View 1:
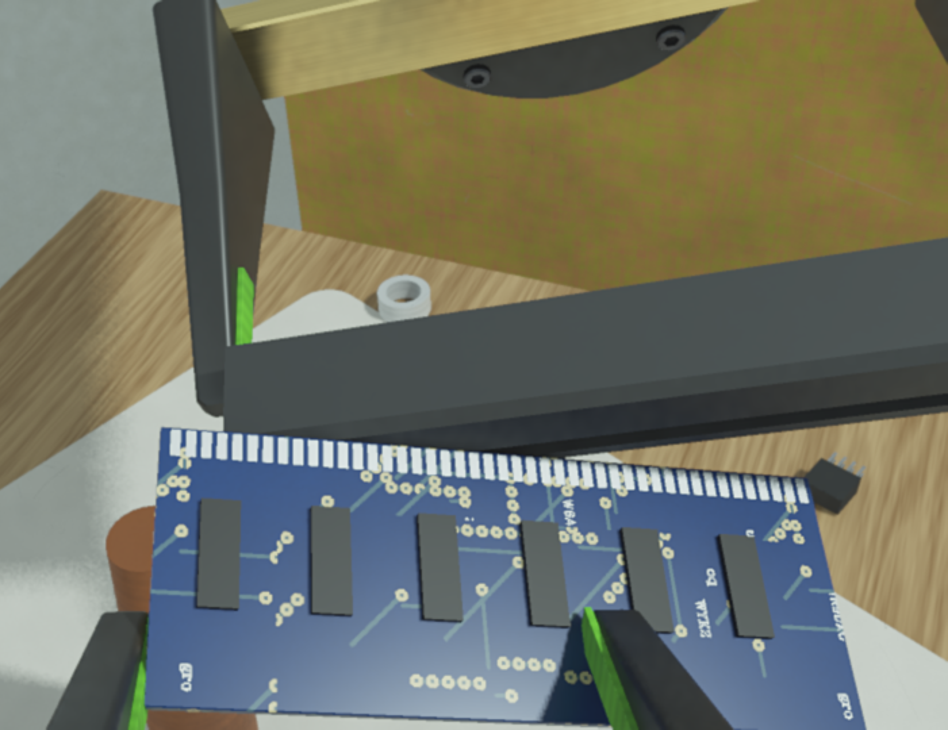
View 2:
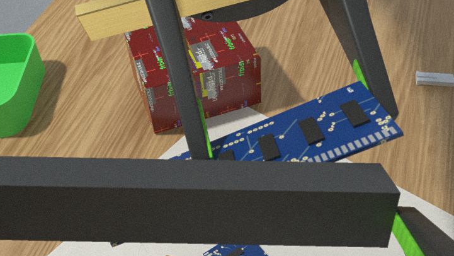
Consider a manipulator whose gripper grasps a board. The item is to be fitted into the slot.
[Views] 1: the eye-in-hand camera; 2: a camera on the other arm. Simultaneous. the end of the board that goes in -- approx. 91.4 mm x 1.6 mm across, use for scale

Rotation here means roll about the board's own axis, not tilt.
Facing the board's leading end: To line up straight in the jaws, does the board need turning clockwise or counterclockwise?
Clockwise
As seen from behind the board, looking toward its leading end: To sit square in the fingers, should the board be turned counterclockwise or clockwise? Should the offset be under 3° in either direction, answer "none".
Counterclockwise
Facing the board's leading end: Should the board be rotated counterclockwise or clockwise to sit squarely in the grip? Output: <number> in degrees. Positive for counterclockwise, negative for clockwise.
-11
